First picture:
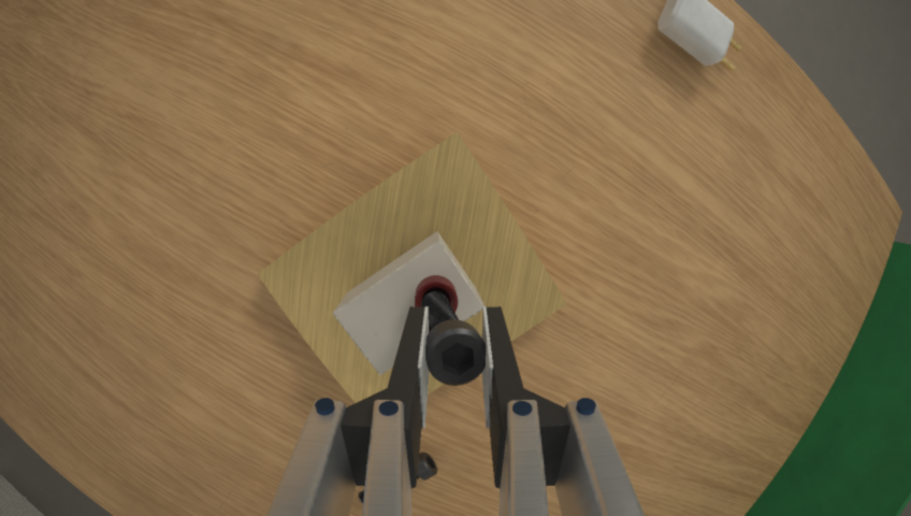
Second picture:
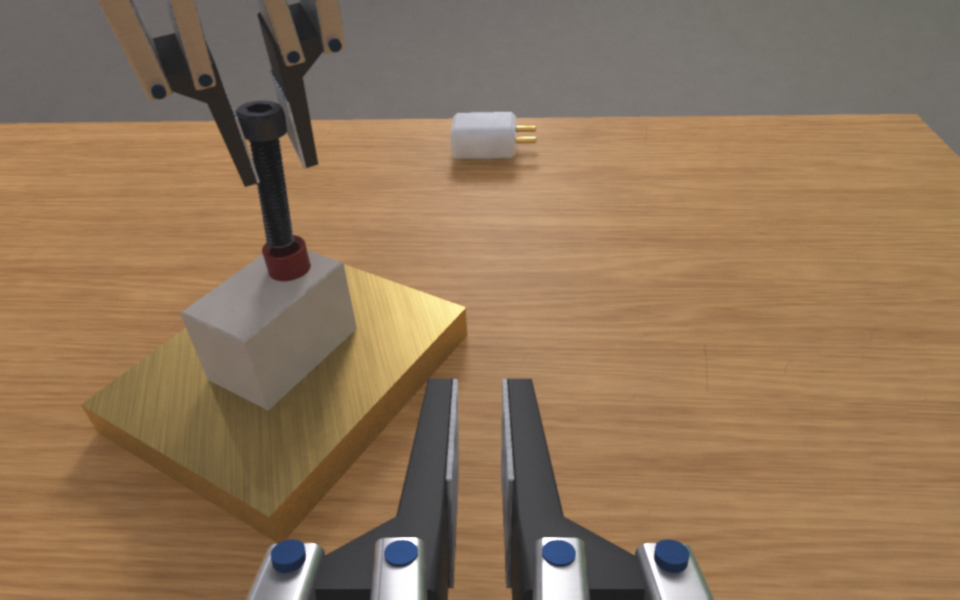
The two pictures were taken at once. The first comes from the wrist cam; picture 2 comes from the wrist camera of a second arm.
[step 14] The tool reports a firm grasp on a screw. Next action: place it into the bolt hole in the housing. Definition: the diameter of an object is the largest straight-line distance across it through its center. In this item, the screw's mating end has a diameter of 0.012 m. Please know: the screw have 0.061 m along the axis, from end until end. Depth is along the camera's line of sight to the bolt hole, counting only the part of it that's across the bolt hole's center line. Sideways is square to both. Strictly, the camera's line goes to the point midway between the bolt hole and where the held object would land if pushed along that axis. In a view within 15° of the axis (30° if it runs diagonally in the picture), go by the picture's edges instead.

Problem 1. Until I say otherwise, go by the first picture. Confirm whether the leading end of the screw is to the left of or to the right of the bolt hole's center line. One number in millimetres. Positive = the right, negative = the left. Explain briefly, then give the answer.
Tip at (434, 304), bolt hole at (436, 302)
Gap along the axis ≈ 2.8 mm
Pushed straight in, it lands at (434, 303)
Its miss has a component of 1.8 px to the left
Scale that way ≈ 2.3 px/mm
Offset = 1.8 / 2.3 = 0.8 mm
Final answer: -0.8
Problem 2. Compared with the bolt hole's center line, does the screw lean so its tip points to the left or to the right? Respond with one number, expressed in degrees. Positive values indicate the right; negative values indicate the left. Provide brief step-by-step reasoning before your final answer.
Tip at (434, 304)
50 mm back along its center line: (452, 346)
If it were straight, that would be at (437, 346)
The difference has a component of 14.8 px to the right
At about 3.16 px/mm, that's 14.8 / 3.16 = 4.7 mm
Its rear end leans asin(4.7 / 50) = 5° that way, so its tip points to the left
Final answer: -5
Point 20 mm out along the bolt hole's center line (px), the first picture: (437, 316)
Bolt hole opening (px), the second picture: (283, 246)
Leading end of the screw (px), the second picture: (280, 241)
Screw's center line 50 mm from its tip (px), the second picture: (263, 134)
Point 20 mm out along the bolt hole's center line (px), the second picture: (272, 207)
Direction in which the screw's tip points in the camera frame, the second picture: [-0.04, 0.80, 0.60]
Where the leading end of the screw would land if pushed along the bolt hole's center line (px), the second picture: (281, 246)
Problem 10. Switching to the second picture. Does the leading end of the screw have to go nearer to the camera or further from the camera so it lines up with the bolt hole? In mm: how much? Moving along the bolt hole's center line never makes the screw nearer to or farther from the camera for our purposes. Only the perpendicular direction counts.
Further, 0.2 mm
